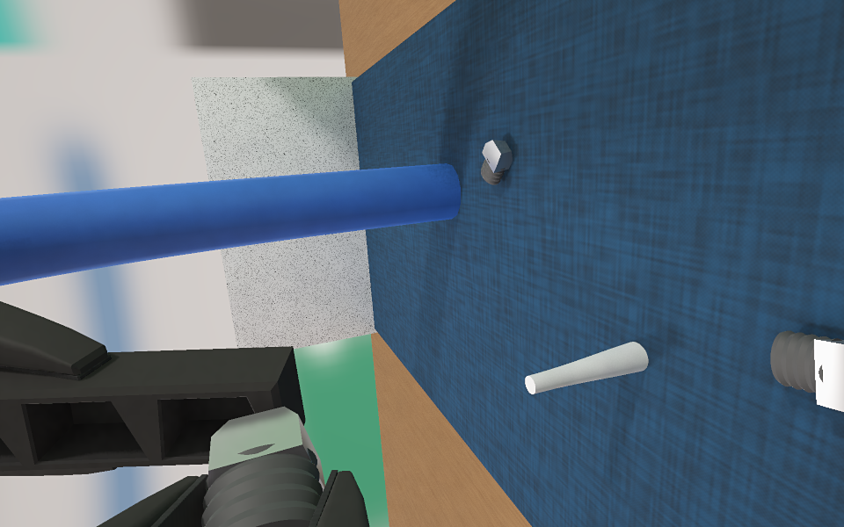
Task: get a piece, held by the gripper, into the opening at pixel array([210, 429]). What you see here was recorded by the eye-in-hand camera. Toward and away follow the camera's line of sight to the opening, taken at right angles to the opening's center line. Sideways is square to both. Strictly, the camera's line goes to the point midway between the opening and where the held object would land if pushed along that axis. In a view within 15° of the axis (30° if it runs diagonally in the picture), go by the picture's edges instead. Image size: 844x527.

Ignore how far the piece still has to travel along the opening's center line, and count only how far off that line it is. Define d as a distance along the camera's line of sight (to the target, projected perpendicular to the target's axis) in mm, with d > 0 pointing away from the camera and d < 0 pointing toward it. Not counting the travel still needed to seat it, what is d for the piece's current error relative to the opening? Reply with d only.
-11
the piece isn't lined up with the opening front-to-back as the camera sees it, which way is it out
forward, toward the camera
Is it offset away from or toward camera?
Toward
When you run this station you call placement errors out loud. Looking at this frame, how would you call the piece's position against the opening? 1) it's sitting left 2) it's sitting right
2
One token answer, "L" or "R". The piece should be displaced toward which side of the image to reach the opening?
L
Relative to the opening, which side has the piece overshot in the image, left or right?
Right
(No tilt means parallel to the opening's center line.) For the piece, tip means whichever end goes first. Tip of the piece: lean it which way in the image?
Right
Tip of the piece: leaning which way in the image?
Left
